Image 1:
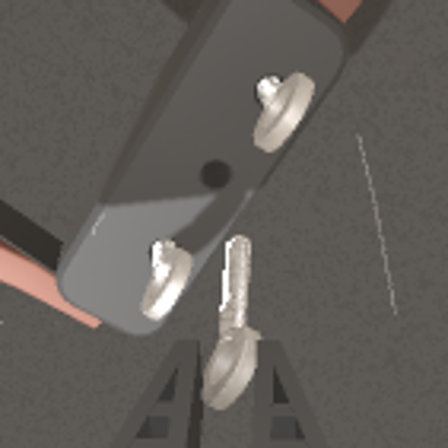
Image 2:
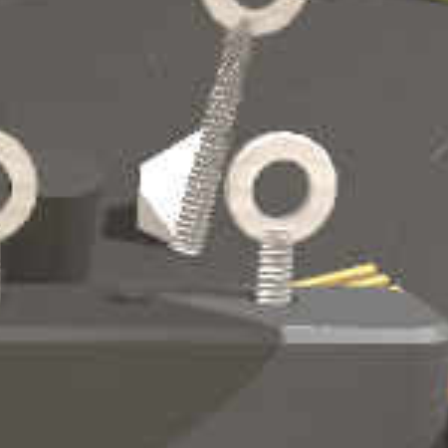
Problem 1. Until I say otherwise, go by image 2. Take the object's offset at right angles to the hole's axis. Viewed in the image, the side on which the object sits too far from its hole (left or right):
Right

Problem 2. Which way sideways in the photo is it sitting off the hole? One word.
right

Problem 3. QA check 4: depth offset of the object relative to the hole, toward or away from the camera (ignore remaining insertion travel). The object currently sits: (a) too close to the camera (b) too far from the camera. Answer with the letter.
b

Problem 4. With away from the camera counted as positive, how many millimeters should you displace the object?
-9.6 mm

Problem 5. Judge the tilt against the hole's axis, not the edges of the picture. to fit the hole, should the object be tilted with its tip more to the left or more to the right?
right

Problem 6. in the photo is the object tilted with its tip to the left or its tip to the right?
left
